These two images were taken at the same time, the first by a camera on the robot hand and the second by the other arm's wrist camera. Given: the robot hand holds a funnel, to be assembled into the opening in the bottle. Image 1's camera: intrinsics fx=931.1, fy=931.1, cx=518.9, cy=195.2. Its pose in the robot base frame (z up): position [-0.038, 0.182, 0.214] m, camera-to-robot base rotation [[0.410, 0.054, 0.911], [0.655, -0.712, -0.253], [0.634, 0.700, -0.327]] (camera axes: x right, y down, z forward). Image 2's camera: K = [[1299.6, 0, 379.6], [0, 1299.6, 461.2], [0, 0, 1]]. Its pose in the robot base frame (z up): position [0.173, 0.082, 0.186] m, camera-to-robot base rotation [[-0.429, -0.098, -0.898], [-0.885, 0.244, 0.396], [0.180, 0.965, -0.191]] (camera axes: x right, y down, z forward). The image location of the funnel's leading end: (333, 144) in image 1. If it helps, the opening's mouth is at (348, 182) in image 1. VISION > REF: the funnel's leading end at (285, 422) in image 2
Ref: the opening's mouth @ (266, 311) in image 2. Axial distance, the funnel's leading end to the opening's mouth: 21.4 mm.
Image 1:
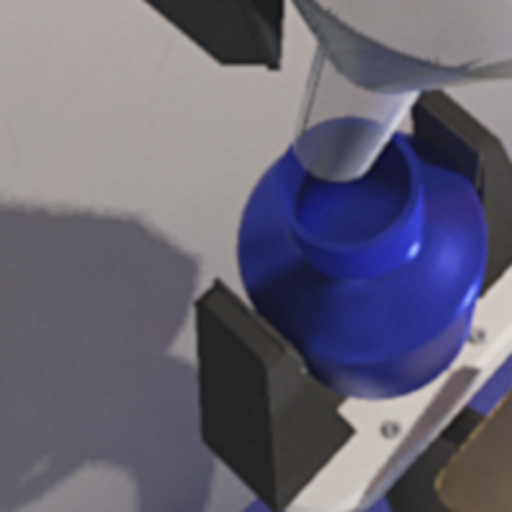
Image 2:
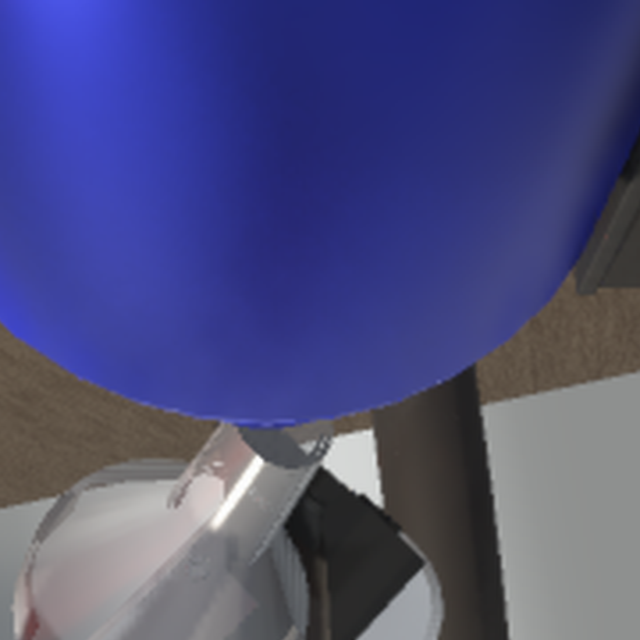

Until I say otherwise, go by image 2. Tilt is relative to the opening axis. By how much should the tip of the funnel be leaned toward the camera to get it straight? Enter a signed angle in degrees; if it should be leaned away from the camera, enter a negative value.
8°

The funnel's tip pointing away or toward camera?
away

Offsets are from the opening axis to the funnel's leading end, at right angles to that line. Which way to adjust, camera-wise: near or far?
Far.

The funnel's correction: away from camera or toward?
Away from the camera.

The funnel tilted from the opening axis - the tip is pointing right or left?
right

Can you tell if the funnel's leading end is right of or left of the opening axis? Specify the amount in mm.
right, 1.9 mm

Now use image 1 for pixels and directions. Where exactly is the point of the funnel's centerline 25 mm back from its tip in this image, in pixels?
(385, 31)

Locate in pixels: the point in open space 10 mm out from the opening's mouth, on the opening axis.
(342, 158)

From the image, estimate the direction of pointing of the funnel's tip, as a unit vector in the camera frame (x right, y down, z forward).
[-0.38, 0.43, 0.82]

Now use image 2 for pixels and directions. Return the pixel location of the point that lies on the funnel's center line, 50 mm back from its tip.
(163, 600)

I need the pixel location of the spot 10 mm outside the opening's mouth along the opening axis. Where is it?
(266, 359)

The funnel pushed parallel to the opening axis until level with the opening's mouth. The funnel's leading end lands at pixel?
(288, 330)

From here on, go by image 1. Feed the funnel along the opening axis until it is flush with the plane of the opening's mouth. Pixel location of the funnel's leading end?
(347, 198)

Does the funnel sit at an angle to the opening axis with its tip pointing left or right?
left

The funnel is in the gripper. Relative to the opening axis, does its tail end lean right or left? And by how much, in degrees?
right, 19°
